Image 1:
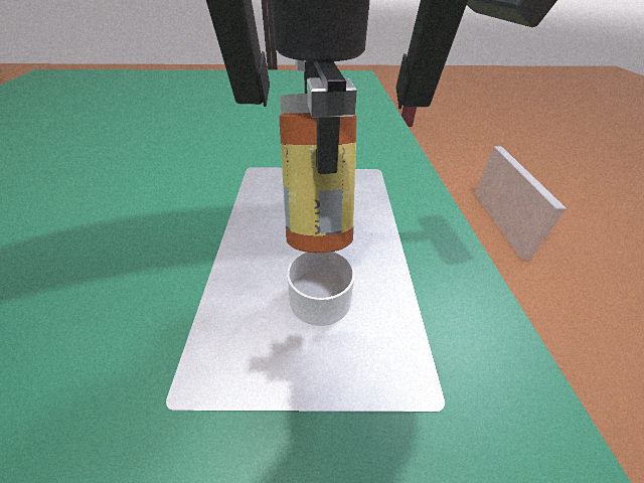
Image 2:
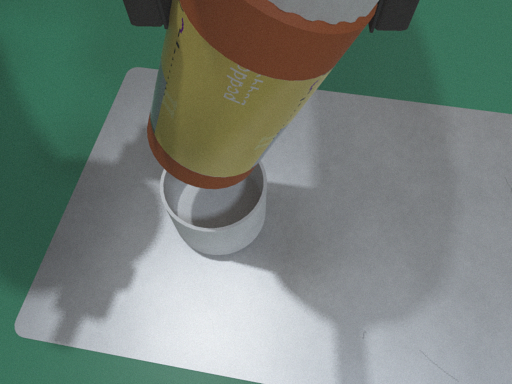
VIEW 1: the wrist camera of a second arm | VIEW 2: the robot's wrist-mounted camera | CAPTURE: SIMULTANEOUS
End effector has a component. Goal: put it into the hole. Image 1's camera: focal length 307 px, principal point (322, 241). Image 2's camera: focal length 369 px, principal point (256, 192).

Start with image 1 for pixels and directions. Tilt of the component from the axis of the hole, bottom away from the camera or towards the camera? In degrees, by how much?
21° towards
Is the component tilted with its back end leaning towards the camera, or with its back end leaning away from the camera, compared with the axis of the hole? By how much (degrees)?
21° away
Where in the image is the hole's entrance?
(320, 271)
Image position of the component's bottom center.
(319, 240)
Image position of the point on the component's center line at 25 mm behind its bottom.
(319, 213)
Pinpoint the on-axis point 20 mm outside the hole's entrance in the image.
(321, 258)
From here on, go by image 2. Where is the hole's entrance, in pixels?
(213, 181)
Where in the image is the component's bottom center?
(205, 138)
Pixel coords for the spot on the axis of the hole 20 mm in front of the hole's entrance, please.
(210, 164)
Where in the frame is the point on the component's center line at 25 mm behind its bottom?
(218, 111)
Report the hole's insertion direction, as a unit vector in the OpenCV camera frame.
[0.00, 0.46, 0.89]
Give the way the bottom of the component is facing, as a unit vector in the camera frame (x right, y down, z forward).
[-0.36, 0.40, 0.84]
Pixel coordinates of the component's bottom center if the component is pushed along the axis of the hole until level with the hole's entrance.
(213, 179)
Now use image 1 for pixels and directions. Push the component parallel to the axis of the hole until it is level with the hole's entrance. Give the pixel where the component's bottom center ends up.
(319, 272)
